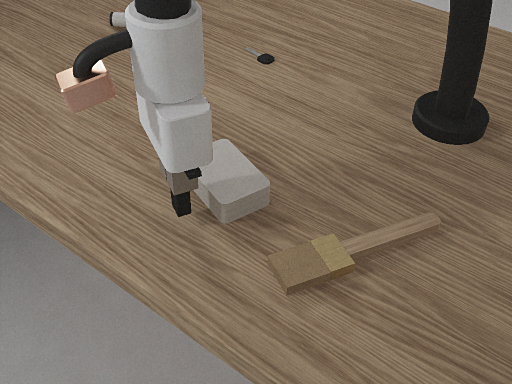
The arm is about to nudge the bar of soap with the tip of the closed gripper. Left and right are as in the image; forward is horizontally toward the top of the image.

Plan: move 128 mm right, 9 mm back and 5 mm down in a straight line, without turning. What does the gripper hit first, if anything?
The bar of soap
